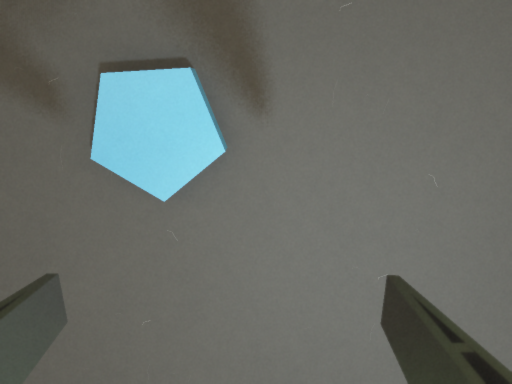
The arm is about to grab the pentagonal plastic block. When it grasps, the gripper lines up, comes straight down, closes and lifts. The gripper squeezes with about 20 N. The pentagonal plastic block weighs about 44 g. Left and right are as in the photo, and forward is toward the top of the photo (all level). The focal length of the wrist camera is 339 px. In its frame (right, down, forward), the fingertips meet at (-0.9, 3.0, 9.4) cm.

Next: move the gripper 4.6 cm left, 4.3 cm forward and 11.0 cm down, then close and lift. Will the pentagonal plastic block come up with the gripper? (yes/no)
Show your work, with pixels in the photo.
Open fingertips: (77, 111) and (239, 111)
Their height above the table: 0.7 cm
Way in: clear.
The fingers overlap it by 0.6 cm from their tips.
Width at the pads: 6.5 cm
Once gripped, the pads press on it about 20° from head-on.
Weight: about 44 g
Center of mass: (157, 131), 1.1 cm horizontally from the middle of where it's gripped
The pads can hold that.
Answer: yes

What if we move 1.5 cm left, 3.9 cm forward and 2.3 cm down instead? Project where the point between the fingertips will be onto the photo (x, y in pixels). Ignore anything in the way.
(176, 146)

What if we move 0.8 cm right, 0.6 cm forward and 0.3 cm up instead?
(250, 287)
